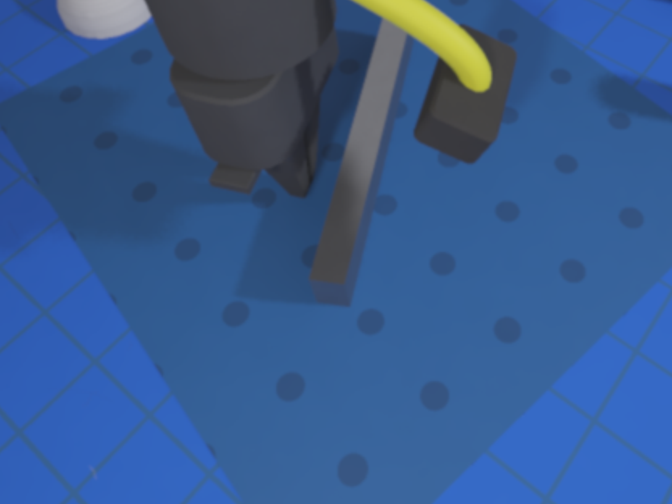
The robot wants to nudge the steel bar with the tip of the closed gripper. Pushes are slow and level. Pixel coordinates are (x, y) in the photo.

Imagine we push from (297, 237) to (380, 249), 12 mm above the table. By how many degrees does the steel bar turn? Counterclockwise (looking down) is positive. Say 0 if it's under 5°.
19
